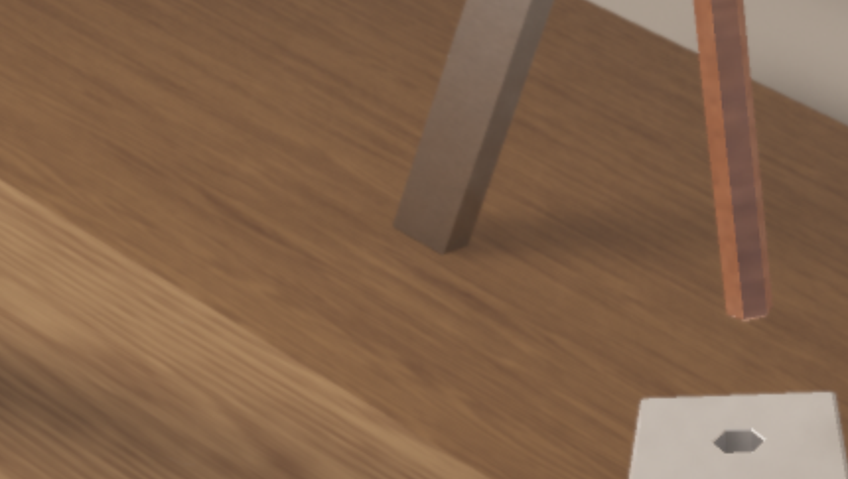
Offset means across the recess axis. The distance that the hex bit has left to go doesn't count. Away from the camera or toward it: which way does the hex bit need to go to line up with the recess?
toward
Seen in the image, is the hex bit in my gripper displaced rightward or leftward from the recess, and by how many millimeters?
Rightward, 1 mm
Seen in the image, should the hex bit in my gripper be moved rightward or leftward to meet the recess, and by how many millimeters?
Leftward, 1 mm
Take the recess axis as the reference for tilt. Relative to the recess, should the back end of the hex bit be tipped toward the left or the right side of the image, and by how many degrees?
Toward the right side, 3.6 degrees
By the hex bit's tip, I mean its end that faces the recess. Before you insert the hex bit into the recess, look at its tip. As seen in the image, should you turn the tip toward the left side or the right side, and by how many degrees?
The left side, 3.6 degrees
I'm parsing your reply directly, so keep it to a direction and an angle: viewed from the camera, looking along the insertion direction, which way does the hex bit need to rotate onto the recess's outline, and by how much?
clockwise 15.1°
